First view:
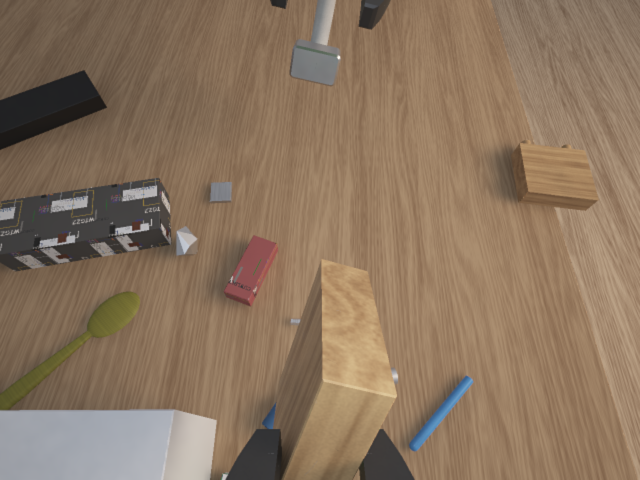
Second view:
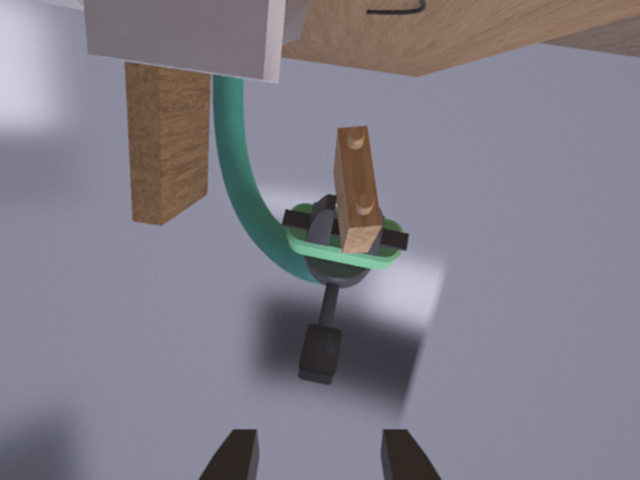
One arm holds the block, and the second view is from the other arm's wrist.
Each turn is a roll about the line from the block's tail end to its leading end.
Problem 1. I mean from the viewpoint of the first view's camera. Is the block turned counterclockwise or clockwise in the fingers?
Clockwise
